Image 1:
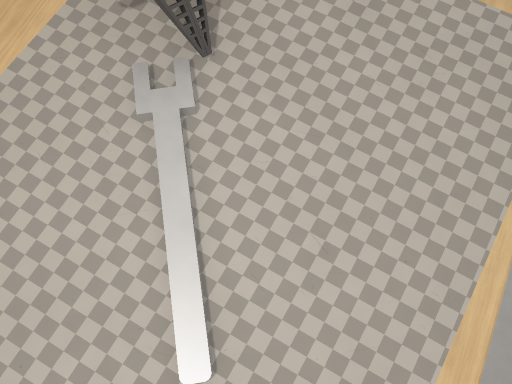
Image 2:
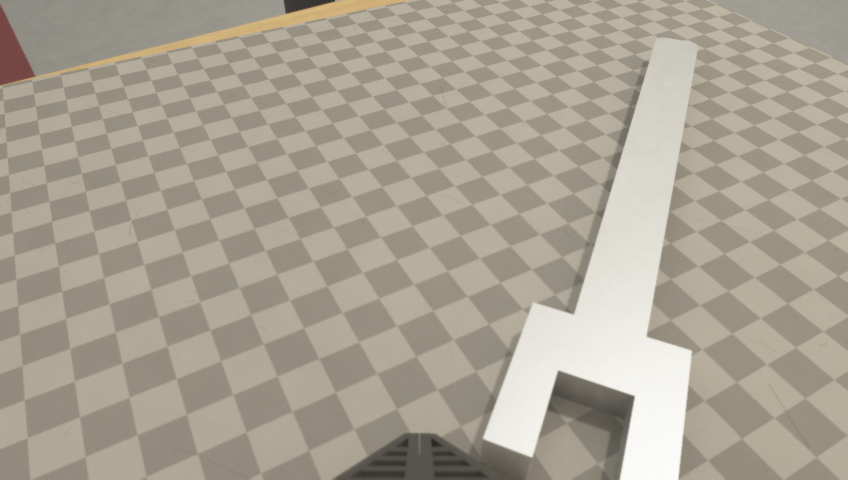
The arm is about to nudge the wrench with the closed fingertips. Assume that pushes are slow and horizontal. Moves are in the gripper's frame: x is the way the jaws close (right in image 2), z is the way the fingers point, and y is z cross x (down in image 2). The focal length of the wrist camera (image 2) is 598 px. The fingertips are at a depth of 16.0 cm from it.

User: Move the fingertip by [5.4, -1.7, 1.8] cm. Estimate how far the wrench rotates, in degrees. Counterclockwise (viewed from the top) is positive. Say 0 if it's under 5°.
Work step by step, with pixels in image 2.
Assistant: The push goes from [419, 442] to [601, 365].
In image 2, it goes mostly right.
The center of mass is at [636, 207].
The push's line passes below the center of mass.
Pushing right, below the center of mass, turns it counterclockwise.
Answer: 13

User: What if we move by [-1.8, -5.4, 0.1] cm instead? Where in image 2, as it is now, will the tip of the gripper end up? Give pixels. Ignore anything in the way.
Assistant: [352, 238]

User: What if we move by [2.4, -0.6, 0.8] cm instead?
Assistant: [504, 413]

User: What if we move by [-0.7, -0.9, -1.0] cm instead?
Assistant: [389, 420]
